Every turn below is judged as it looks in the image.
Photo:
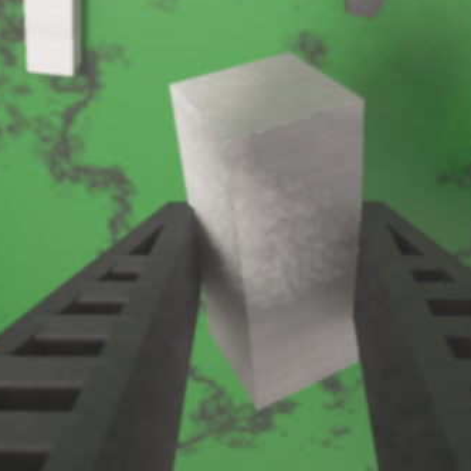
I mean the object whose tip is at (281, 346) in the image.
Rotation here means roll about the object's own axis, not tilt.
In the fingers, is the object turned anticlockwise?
Yes
